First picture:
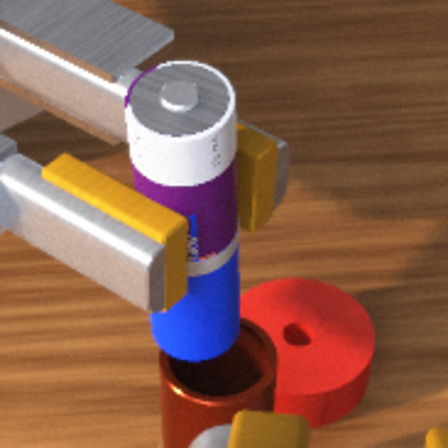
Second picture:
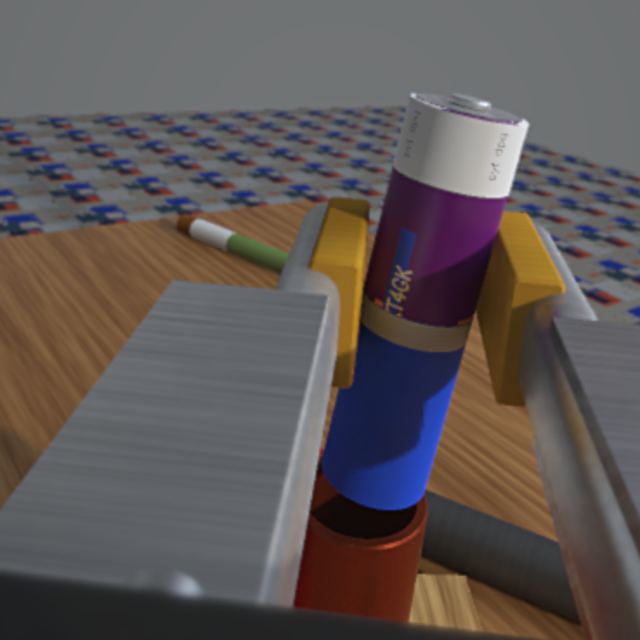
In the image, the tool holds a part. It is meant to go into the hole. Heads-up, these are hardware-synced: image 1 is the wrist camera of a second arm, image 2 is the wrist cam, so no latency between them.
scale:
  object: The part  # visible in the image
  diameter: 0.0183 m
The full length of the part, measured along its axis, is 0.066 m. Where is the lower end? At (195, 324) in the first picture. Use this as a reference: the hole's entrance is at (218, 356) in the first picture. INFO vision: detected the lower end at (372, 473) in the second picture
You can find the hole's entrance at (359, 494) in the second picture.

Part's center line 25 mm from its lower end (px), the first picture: (190, 249)
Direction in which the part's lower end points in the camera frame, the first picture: [0.04, 0.56, 0.83]
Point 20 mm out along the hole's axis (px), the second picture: (373, 397)
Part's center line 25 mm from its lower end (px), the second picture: (406, 343)
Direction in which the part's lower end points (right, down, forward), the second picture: [-0.21, 0.95, 0.22]
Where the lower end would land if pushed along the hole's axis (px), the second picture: (366, 514)
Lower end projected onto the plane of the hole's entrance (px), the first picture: (196, 350)

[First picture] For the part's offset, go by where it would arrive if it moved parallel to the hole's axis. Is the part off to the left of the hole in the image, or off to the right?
It's off to the left.

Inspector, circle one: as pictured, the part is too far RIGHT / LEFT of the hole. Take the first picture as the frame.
Left

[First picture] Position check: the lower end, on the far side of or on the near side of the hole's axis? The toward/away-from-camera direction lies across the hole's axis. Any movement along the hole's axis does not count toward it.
Far side

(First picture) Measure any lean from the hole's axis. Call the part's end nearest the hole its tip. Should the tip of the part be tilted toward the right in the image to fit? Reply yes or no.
no

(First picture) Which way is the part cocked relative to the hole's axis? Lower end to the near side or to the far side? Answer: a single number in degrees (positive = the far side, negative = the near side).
6

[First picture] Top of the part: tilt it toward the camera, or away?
Away

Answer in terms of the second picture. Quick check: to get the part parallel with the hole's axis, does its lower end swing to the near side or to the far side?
Far side

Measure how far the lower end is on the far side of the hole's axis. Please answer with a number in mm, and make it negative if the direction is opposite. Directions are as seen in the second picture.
-4.6

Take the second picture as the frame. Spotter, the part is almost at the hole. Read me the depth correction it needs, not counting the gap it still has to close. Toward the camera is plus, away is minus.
-4.6 mm
